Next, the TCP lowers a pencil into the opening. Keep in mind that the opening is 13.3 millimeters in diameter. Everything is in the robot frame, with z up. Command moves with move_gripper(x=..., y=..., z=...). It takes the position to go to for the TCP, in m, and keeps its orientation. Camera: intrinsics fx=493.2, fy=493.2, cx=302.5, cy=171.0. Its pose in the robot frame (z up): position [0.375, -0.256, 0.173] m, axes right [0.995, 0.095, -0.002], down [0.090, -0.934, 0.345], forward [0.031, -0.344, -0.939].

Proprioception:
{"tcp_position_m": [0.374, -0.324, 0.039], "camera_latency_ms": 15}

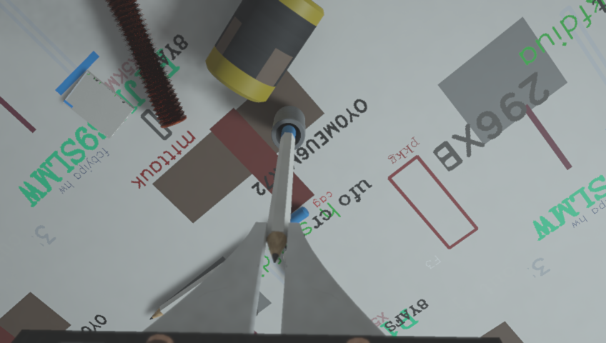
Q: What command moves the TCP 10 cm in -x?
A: move_gripper(x=0.274, y=-0.324, z=0.039)
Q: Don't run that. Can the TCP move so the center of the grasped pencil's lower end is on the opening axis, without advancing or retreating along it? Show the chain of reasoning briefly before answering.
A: Now at [0.374, -0.324, 0.039]
Move by [0.000, -0.002, 0.000]
x: 0.374 + 0.000 = 0.374
y: -0.324 - 0.002 = -0.326
z: 0.039 + 0.000 = 0.039
=> move_gripper(x=0.374, y=-0.326, z=0.039)
